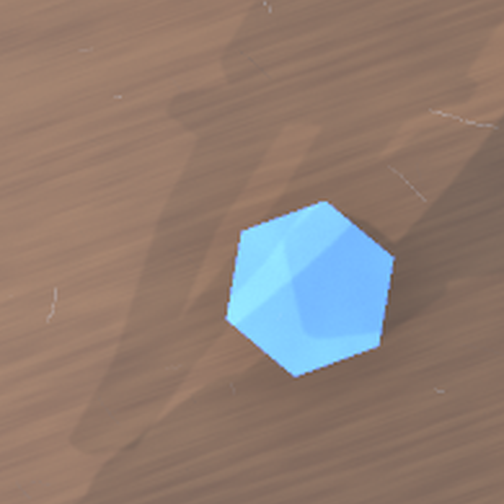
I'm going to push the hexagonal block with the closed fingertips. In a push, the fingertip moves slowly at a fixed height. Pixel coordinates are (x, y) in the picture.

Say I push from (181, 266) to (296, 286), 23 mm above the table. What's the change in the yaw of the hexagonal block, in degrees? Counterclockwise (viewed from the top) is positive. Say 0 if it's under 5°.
0
